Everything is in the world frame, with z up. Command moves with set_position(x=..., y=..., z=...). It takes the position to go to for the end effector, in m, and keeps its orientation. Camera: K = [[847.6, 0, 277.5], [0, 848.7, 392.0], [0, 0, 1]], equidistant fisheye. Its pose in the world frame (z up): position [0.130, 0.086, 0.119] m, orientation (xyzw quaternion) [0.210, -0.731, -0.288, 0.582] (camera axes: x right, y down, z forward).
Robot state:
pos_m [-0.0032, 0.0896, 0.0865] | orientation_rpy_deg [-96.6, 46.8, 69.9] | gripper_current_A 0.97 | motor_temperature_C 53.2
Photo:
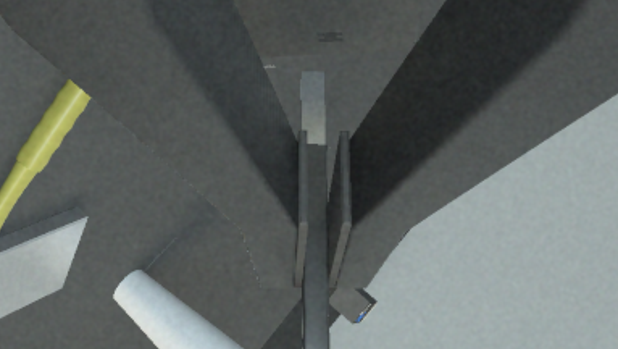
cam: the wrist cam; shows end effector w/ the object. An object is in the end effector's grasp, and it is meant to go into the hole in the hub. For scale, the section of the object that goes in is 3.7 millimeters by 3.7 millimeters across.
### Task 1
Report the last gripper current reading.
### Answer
0.97 A

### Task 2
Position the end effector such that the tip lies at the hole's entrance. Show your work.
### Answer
Now at [-0.0032, 0.0896, 0.0865]
Move by [-0.0023, -0.0078, -0.0032]
x: -0.0032 - 0.0023 = -0.0055
y: 0.0896 - 0.0078 = 0.0818
z: 0.0865 - 0.0032 = 0.0833
Answer: set_position(x=-0.0055, y=0.0818, z=0.0833)
